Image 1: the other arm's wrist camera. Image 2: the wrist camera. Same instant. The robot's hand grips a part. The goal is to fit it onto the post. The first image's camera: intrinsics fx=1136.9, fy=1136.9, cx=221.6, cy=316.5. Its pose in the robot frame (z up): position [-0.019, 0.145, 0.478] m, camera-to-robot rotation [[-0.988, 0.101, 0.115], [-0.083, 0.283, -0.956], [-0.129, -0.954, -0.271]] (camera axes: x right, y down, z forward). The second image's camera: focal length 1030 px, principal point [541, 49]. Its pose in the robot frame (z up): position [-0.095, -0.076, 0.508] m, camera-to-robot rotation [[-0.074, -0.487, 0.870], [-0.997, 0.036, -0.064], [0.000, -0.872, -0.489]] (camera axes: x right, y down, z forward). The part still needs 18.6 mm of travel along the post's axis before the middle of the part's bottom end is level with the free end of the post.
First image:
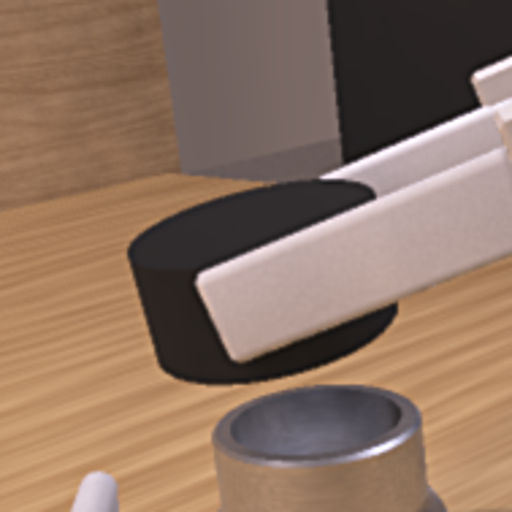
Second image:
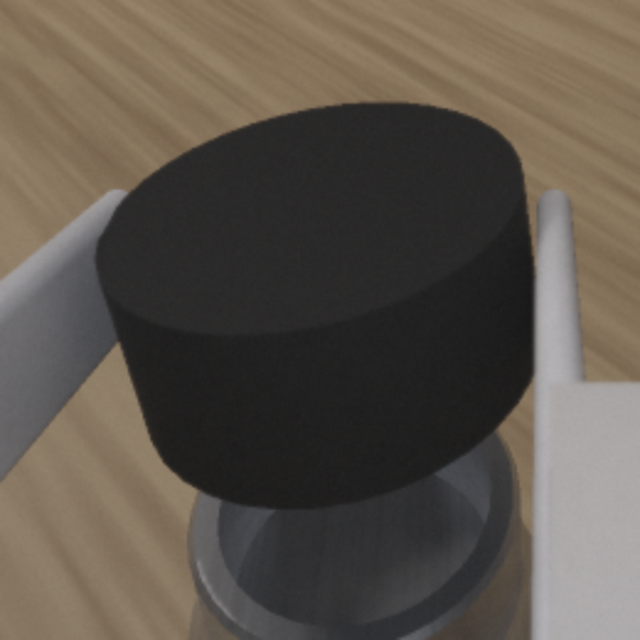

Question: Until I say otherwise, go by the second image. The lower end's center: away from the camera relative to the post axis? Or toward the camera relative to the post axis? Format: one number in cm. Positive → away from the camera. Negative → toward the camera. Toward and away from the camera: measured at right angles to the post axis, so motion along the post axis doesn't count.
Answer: +0.52

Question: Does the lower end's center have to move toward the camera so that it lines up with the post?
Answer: yes

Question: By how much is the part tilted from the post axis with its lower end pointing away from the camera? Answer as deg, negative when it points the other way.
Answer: -7

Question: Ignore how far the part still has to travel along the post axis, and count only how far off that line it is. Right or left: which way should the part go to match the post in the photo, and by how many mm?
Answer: Left, 1.3 mm

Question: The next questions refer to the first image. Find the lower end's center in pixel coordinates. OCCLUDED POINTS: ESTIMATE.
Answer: [276, 329]

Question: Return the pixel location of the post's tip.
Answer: [315, 419]

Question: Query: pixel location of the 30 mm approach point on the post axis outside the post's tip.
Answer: [297, 269]

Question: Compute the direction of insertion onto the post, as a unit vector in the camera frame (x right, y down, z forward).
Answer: [0.13, 0.95, 0.27]

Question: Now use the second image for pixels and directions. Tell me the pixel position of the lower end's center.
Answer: [349, 353]

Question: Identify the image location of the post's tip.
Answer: [356, 495]

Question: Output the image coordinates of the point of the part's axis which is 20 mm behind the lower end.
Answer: [318, 211]

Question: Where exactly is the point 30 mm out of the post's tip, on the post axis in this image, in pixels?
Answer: [332, 314]

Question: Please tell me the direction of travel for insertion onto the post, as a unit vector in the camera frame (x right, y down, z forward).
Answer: [0.00, 0.87, 0.49]

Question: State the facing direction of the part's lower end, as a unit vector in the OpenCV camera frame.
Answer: [0.09, 0.91, 0.40]

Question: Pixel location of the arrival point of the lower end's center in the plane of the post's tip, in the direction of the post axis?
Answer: [362, 459]

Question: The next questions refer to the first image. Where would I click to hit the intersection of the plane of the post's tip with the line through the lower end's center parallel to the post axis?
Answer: [287, 421]

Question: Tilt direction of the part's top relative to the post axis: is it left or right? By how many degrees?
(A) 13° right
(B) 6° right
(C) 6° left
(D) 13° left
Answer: C

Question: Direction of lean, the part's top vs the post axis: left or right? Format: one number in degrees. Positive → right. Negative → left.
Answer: -6
